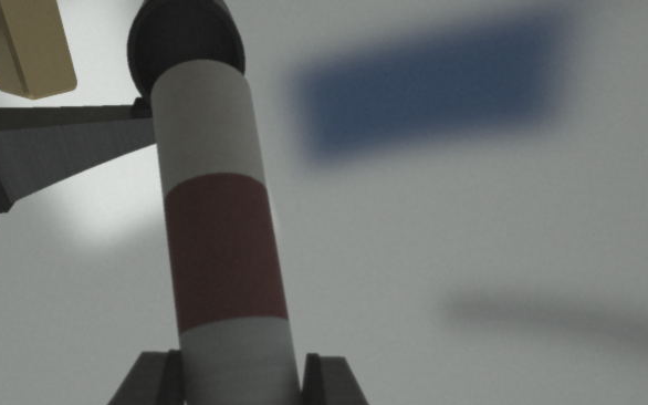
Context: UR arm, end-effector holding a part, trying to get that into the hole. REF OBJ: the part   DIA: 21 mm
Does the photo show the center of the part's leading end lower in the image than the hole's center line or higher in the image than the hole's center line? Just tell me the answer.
lower

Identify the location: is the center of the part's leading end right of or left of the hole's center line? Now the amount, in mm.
3 mm right

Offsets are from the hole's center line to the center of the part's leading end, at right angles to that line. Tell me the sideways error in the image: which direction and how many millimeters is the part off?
Right, 3 mm

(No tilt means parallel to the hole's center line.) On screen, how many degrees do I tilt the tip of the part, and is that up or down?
34.9°, down

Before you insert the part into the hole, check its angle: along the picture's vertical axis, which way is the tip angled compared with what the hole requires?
Up

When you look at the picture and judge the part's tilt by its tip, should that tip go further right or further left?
The tip should go further right.

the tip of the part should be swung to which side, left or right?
right
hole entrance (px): (187, 63)
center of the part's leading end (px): (201, 98)
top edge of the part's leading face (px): (199, 58)
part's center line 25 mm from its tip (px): (217, 206)
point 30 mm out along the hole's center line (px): (187, 103)

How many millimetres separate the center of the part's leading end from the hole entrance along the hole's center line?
Can't tell exactly when looking along the axis: roughly 2 to 15 mm. A side view would help.
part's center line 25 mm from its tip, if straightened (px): (204, 141)
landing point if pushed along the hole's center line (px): (200, 81)
